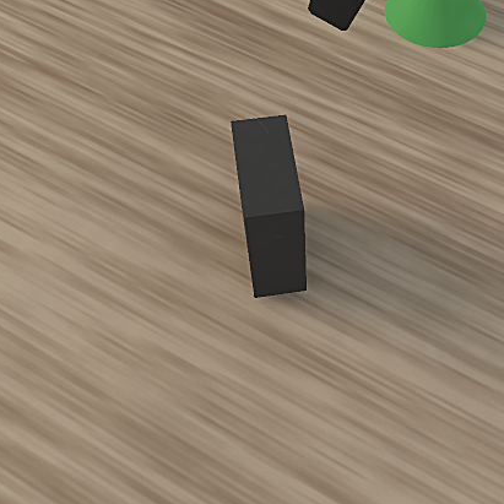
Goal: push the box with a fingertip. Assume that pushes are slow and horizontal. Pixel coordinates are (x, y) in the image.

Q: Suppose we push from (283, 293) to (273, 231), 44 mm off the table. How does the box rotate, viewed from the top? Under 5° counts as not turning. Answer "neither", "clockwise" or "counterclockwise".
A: neither
